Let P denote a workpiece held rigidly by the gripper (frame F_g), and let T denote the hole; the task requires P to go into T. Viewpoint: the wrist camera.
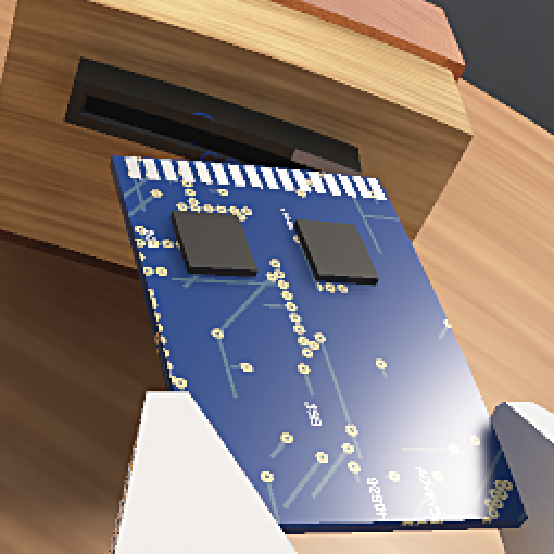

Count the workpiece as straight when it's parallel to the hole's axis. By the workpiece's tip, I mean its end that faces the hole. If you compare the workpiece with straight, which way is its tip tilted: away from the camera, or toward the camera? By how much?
Toward the camera, 6.6 degrees
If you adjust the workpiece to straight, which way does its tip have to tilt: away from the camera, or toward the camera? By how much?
Away from the camera, 6.6 degrees
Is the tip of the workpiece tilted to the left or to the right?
The tip is tilted to the left.
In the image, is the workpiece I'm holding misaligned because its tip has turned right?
No
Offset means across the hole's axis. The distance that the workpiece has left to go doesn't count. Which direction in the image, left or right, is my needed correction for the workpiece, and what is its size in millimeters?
Left, 4 mm
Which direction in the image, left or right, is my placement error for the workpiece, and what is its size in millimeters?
Right, 4 mm
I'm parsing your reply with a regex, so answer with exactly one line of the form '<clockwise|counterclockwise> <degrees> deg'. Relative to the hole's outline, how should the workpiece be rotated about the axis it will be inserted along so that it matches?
clockwise 4.0 deg
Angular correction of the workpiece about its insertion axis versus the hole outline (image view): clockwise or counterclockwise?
clockwise
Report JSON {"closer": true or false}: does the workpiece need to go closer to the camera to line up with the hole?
{"closer": false}
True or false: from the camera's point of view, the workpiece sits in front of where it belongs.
True
